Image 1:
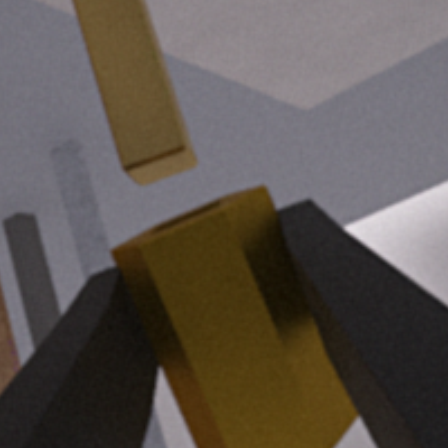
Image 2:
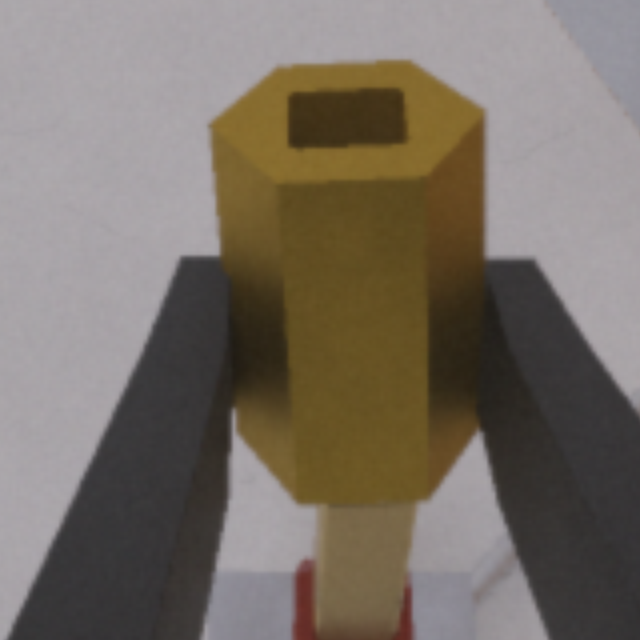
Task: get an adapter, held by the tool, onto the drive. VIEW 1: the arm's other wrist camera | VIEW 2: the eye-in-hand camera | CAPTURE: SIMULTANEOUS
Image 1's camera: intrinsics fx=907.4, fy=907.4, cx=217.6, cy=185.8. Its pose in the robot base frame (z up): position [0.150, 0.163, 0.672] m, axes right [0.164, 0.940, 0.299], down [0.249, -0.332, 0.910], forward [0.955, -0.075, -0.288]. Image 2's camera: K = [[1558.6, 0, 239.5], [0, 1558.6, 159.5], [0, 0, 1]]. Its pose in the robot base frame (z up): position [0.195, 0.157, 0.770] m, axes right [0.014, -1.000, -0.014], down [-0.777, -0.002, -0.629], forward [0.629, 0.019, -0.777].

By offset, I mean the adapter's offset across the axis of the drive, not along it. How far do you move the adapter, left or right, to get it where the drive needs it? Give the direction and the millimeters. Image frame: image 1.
1.2 mm left
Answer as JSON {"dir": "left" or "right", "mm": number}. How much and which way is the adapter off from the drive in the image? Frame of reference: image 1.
{"dir": "right", "mm": 1.2}
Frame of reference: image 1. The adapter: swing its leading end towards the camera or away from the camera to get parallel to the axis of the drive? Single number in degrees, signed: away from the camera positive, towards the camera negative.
+19.8
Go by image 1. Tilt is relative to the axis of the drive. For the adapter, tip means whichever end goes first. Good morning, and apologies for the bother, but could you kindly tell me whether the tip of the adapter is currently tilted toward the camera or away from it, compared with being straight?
Toward
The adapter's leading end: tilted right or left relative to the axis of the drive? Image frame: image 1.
left
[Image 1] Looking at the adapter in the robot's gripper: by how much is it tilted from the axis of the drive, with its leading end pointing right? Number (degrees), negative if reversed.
-6.0
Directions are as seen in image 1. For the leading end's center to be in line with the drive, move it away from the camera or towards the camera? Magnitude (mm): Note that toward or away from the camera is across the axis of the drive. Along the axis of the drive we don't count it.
away, 1.6 mm
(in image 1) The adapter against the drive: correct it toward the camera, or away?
away
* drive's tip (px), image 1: (162, 169)
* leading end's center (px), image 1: (186, 216)
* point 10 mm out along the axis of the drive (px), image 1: (182, 235)
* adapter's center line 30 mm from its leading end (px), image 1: (272, 415)
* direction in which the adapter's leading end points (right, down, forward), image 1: [-0.39, -0.92, -0.06]
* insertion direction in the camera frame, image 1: [-0.30, -0.91, 0.29]
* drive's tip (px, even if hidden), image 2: (369, 459)
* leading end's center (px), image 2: (359, 431)
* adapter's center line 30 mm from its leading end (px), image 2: (348, 160)
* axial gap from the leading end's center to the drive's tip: 8.1 mm
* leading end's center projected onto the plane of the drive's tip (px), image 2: (355, 471)
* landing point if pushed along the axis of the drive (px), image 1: (169, 163)
